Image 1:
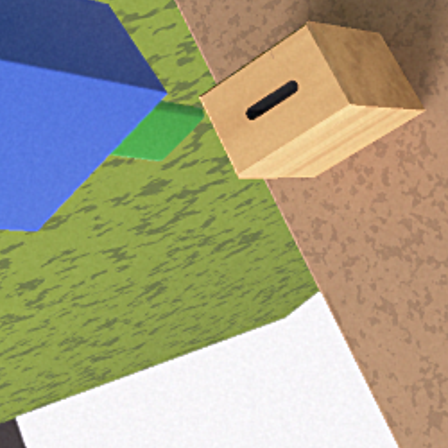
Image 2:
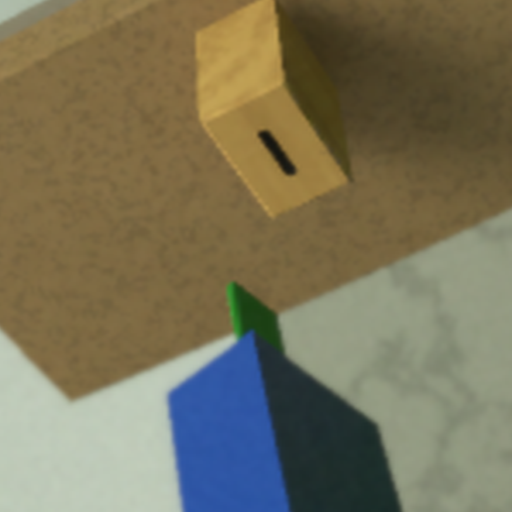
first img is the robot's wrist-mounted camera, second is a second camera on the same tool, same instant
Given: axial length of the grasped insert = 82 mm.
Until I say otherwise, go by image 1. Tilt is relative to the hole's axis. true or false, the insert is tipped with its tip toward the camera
true

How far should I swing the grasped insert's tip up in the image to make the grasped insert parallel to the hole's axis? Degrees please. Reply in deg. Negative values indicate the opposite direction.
+4

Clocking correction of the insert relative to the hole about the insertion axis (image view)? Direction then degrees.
CW 12 deg

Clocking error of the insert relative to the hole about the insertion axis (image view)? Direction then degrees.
CCW 12 deg

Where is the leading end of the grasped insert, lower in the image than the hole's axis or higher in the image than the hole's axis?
lower

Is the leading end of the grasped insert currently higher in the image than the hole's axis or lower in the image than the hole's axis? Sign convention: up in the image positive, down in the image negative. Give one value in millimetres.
-4.1

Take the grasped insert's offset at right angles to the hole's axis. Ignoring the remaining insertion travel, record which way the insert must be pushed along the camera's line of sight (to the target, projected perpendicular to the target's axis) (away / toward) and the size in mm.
Away, 2.5 mm

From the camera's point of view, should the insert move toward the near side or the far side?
Toward the far side.
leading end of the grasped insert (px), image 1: (179, 134)
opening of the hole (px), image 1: (271, 100)
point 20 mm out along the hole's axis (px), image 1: (174, 93)
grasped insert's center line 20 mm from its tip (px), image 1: (44, 113)
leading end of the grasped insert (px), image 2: (251, 301)
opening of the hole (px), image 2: (277, 153)
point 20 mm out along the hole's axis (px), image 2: (290, 268)
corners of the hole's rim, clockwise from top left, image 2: (255, 133), (267, 128), (299, 172), (287, 177)
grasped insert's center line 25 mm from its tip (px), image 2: (288, 475)
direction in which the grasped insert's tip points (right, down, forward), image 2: [-0.18, -0.44, 0.88]
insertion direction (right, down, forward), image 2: [-0.10, -0.48, 0.87]
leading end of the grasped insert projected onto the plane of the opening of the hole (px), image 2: (241, 169)
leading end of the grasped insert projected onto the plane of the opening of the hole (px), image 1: (290, 137)
